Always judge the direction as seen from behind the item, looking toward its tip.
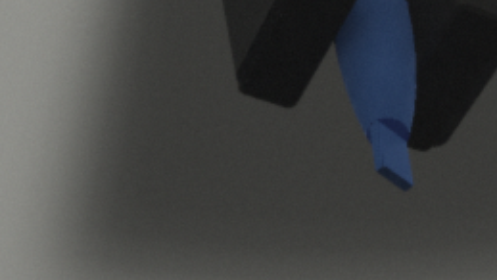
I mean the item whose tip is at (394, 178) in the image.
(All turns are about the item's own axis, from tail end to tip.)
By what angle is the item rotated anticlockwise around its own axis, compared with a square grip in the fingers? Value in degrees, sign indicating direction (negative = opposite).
18
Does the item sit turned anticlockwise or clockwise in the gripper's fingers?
anticlockwise
